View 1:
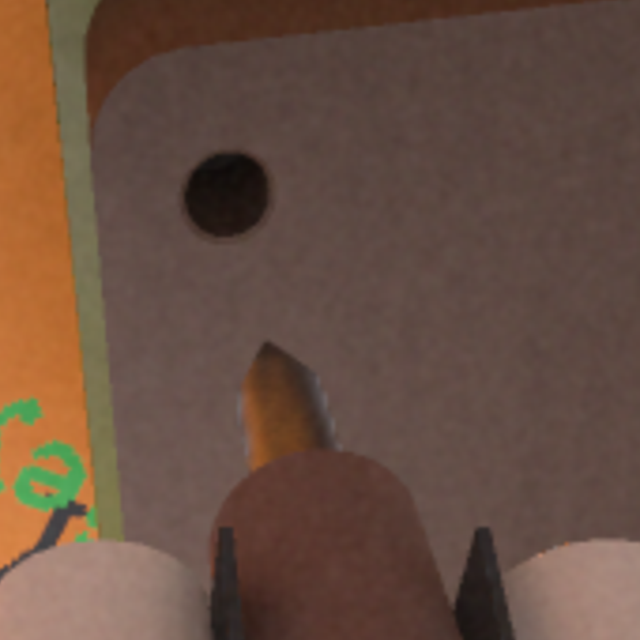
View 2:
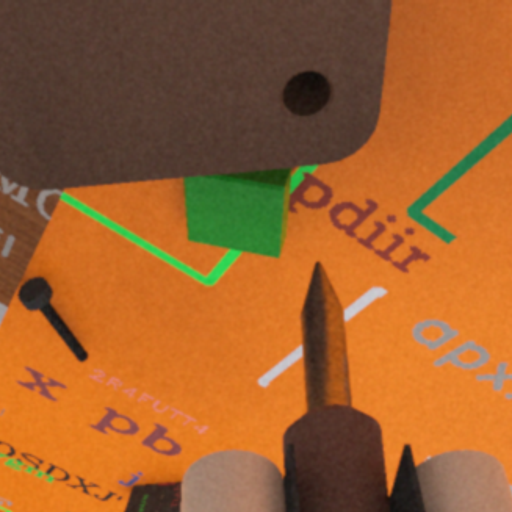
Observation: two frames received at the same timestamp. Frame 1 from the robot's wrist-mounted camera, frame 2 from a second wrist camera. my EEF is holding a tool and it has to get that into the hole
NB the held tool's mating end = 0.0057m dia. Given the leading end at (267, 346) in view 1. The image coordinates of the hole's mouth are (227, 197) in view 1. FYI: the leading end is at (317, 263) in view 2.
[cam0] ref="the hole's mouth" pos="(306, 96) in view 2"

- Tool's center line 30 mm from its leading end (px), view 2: (333, 461)
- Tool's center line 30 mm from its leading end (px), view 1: (321, 576)
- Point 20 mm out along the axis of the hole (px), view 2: (314, 197)
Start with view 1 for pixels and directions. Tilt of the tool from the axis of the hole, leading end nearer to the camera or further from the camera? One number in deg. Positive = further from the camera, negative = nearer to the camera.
0
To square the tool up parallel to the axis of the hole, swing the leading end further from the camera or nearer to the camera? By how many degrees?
0 degrees
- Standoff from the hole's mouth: 31.0 mm
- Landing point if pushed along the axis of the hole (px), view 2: (305, 101)
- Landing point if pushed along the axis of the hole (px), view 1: (229, 188)
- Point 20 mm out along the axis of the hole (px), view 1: (250, 293)
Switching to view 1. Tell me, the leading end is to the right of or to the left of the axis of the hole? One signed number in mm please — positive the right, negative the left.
0.3
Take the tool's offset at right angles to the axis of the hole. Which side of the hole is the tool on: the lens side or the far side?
the lens side
